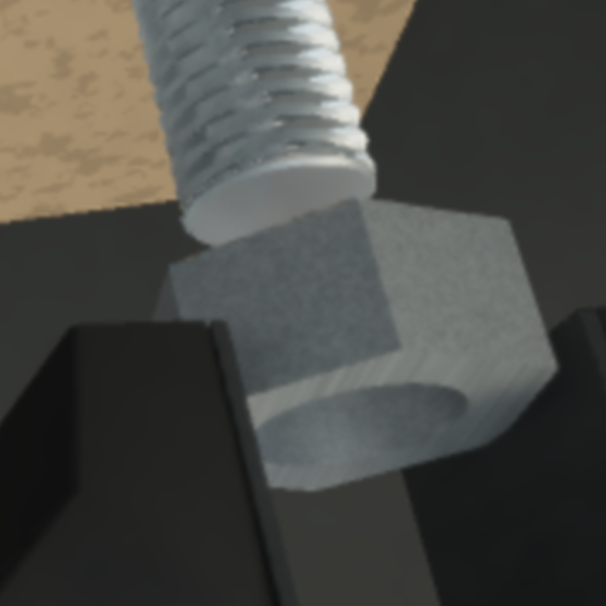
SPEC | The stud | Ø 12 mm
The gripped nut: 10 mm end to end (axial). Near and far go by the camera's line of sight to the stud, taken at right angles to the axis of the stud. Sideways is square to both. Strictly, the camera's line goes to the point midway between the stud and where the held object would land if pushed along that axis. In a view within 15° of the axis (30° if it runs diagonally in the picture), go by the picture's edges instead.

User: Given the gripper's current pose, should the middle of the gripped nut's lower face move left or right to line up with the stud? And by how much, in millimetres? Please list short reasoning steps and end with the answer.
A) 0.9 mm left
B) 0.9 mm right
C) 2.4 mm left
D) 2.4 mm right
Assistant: Leading end at (313, 281), stud at (279, 208)
Gap along the axis ≈ 5.7 mm
Pushed straight on, it lands at (293, 204)
Its miss has a component of 15.0 px right
Scale that way ≈ 17.21 px/mm
Offset = 15.0 / 17.21 = 0.9 mm
Answer: A

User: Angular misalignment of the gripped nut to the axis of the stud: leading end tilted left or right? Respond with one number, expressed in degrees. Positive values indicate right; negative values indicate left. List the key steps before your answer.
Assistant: Leading end at (313, 281)
10 mm back along its center line: (353, 423)
If it were straight, that would be at (350, 424)
The difference has a component of 3.1 px right
At about 18.31 px/mm, that's 3.1 / 18.31 = 0.2 mm
Its rear end leans asin(0.2 / 10) = 1° that way, so its leading end points left
Answer: -1

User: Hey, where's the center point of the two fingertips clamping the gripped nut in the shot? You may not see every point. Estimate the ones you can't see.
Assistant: (318, 390)

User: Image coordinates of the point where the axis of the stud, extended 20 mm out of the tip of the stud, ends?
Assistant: (351, 492)
